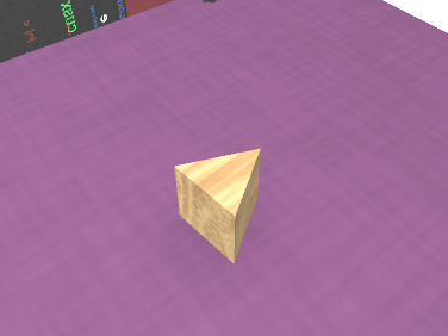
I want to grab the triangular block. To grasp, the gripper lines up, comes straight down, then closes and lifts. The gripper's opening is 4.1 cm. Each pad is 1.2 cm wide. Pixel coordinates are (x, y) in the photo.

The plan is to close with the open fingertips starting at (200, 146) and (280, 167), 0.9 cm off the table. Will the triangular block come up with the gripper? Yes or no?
No
